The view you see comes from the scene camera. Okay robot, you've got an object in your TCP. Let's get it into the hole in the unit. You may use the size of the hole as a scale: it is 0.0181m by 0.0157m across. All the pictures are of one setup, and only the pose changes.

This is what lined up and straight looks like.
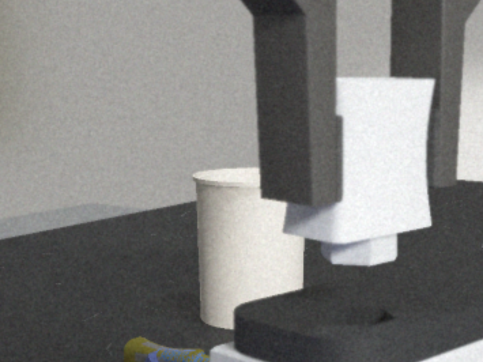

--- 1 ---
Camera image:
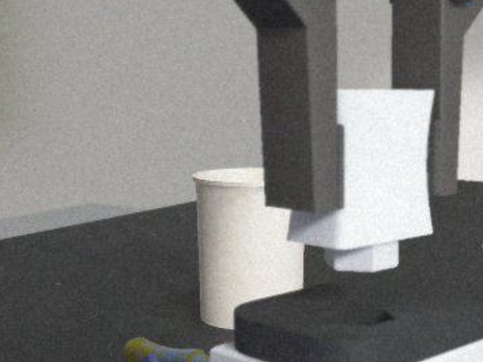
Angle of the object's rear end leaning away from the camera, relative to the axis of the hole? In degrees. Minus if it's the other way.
1

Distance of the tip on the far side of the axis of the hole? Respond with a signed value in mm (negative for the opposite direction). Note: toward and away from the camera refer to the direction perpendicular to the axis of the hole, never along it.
5
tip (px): [361, 265]
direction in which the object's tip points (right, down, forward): [-0.01, 0.99, 0.13]
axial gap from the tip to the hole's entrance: 11 mm

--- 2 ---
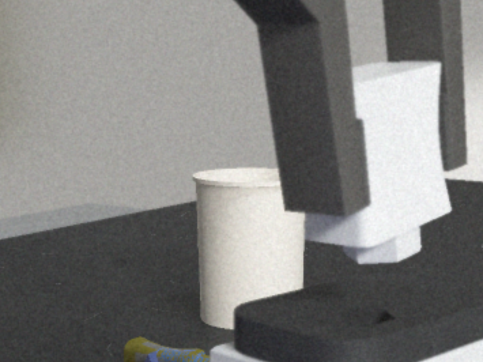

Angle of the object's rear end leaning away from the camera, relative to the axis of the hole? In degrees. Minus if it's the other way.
-5

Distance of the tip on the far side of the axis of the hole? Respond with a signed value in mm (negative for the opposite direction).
-4
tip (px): [382, 253]
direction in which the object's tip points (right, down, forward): [0.08, 0.97, 0.25]
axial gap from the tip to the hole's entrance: 16 mm

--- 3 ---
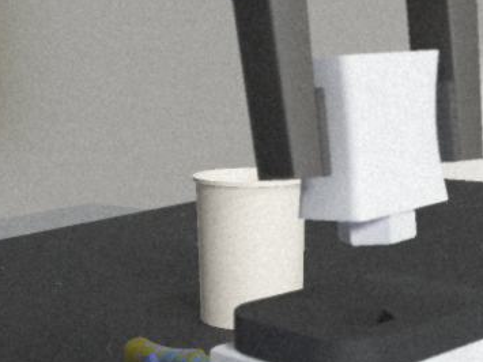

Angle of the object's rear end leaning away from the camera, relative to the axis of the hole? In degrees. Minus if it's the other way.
1

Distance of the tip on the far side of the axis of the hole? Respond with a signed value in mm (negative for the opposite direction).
-5
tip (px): [377, 238]
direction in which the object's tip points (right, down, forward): [0.07, 0.99, 0.14]
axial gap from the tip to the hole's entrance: 19 mm

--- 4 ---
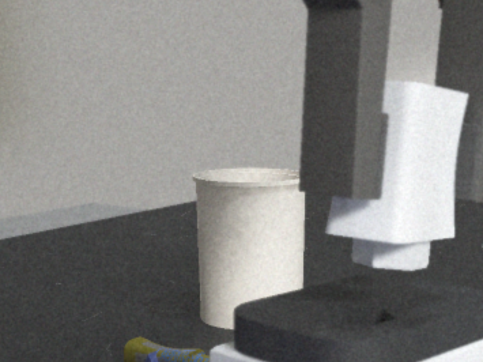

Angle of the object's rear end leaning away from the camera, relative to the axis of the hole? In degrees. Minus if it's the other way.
5

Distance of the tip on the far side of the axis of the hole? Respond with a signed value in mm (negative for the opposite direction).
-1
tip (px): [389, 264]
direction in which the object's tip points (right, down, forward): [-0.09, 0.99, 0.06]
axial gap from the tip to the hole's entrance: 12 mm

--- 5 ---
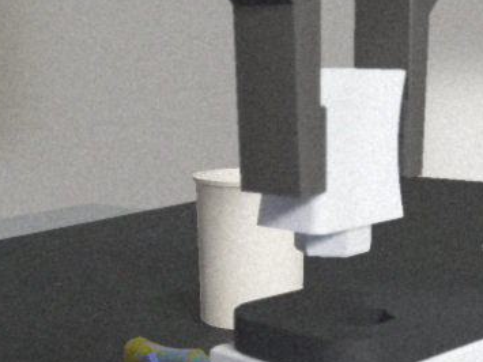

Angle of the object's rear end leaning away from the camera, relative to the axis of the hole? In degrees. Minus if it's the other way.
0

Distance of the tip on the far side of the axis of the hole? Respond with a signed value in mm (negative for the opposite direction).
0
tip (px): [331, 249]
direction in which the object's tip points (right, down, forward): [-0.02, 0.99, 0.15]
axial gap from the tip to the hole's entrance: 16 mm

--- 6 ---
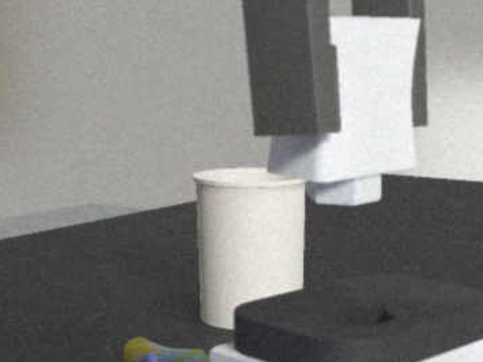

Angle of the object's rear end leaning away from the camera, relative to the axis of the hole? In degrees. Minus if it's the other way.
-3

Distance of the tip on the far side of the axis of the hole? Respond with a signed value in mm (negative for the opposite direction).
3
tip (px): [343, 198]
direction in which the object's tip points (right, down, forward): [-0.02, 0.98, 0.20]
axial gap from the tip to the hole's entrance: 27 mm

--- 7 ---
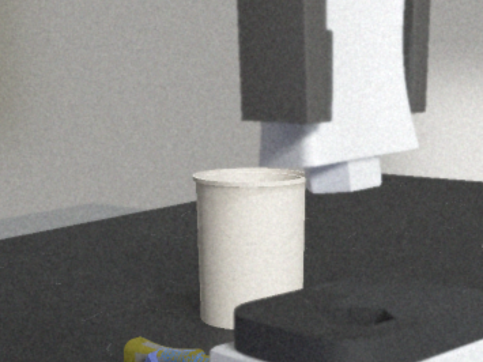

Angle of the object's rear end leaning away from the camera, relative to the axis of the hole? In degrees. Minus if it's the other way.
1

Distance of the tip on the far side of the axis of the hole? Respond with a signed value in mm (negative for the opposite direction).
-7
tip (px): [343, 187]
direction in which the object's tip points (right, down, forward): [0.10, 0.99, 0.14]
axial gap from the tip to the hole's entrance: 31 mm
